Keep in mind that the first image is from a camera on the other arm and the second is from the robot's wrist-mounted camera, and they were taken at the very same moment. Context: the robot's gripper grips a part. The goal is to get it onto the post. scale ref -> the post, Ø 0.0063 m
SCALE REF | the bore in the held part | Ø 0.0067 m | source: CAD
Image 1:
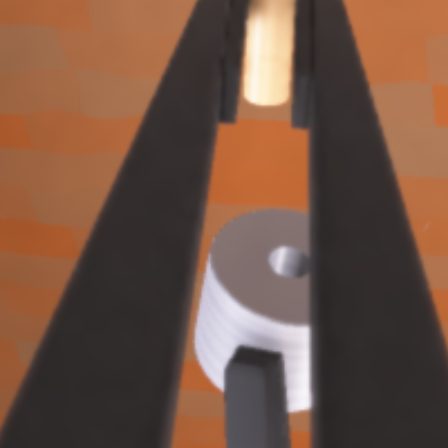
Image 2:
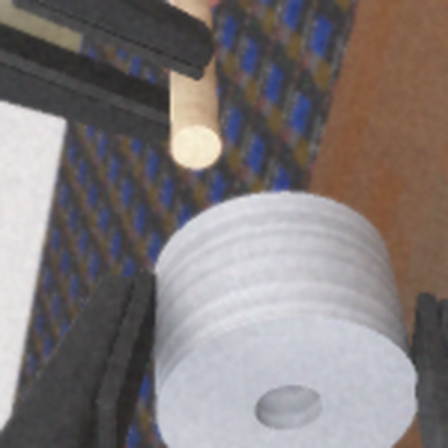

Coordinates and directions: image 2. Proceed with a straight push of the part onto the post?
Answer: Not yet. Tilt the part's rear end 8 degrees to the near side, pivoting on its leading end. Move the part 8 mm left and 2 mm to the far side. Then slide it straight on.
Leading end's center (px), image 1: (290, 262)
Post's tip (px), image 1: (266, 94)
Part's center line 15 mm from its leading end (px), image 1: (274, 333)
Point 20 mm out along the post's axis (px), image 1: (258, 216)
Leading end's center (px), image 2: (272, 280)
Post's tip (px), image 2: (196, 147)
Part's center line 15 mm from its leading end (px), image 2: (286, 388)
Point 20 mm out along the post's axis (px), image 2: (199, 237)
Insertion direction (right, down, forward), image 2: [-0.09, -0.55, 0.83]
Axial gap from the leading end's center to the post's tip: 32 mm
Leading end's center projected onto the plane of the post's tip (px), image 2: (255, 130)
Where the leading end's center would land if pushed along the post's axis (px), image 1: (304, 79)
